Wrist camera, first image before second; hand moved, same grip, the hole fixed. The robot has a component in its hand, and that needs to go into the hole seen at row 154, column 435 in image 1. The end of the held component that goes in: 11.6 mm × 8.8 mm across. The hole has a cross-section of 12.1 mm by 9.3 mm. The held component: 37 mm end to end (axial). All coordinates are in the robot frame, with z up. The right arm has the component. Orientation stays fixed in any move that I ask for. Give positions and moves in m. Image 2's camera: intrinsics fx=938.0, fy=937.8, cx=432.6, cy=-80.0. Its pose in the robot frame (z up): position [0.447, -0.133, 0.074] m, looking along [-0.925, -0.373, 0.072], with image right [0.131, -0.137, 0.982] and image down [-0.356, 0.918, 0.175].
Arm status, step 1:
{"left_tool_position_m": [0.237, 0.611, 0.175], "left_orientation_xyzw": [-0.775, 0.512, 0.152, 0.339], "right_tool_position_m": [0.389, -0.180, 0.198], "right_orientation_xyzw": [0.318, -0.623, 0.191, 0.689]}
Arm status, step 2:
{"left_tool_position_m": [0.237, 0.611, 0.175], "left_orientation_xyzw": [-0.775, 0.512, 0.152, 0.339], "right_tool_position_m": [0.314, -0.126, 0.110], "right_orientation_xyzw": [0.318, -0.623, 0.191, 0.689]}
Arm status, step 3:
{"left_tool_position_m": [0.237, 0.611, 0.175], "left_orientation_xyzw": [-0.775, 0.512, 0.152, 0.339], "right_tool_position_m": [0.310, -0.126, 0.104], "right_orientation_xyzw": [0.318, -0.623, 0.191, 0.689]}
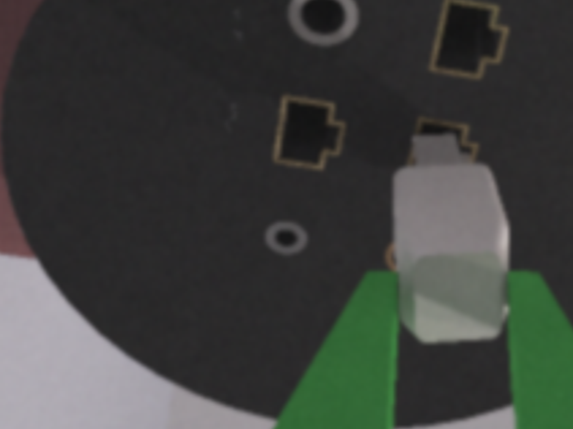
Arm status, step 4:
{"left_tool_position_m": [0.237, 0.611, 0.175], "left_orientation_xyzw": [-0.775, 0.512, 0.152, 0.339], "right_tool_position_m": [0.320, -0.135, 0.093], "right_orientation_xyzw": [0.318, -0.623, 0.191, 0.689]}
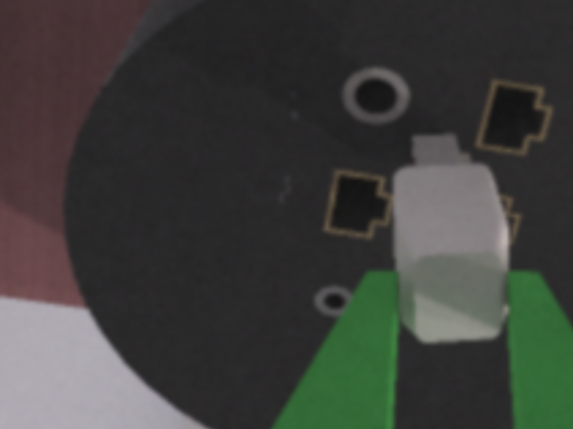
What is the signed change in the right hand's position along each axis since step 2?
[0.006, -0.009, -0.017]
